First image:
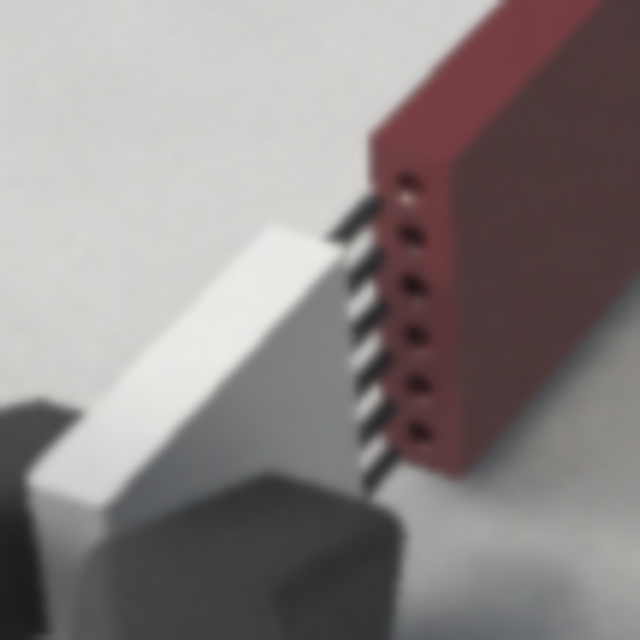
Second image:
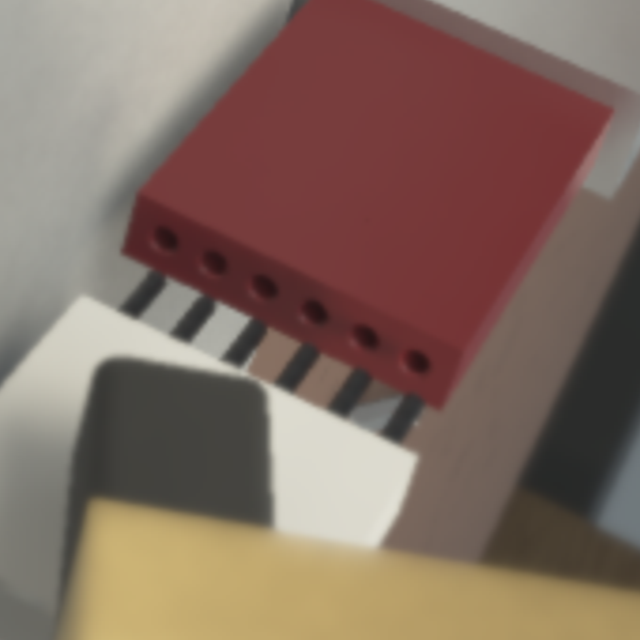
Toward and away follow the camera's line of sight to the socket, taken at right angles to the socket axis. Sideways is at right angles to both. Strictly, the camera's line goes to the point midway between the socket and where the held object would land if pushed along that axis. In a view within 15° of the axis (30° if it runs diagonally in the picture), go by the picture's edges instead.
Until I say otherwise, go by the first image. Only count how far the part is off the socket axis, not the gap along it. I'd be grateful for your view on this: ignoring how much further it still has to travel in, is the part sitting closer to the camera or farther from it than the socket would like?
closer
